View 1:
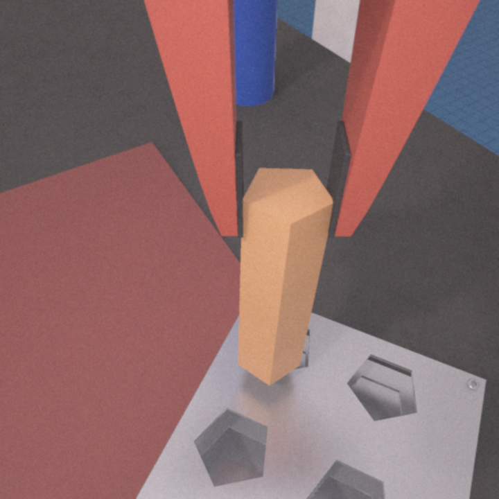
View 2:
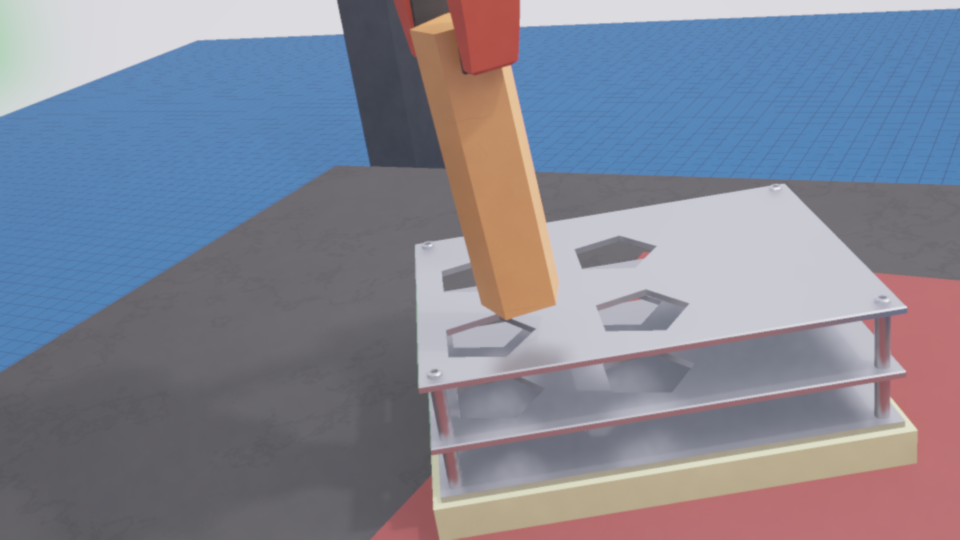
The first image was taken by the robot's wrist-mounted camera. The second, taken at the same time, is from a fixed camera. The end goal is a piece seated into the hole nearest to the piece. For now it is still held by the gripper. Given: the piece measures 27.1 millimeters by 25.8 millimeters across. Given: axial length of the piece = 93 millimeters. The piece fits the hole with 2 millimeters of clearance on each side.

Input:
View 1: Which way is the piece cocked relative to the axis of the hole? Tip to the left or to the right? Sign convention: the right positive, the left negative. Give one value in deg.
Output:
-1.5
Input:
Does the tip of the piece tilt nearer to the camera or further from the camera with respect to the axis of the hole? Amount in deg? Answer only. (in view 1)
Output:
4.3 deg nearer
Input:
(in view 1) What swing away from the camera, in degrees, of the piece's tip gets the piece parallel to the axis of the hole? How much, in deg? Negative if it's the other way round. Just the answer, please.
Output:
+4.3
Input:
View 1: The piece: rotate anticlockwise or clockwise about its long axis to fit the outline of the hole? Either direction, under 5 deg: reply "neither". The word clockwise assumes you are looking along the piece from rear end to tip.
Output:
Clockwise
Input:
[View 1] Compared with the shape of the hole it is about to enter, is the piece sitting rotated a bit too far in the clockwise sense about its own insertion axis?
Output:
No
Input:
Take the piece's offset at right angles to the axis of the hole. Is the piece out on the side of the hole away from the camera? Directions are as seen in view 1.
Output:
No
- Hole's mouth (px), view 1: (281, 344)
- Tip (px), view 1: (268, 356)
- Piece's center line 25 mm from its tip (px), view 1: (272, 323)
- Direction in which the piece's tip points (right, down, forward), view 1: [-0.03, 0.70, 0.71]
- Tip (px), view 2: (523, 298)
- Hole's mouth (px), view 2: (487, 336)
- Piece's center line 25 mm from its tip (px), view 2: (506, 229)
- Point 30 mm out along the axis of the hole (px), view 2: (473, 255)
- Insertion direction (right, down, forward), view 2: [0.15, 0.90, 0.41]
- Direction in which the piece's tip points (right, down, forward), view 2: [0.23, 0.89, 0.40]
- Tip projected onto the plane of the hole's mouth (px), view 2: (528, 331)
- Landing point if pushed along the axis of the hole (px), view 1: (267, 368)
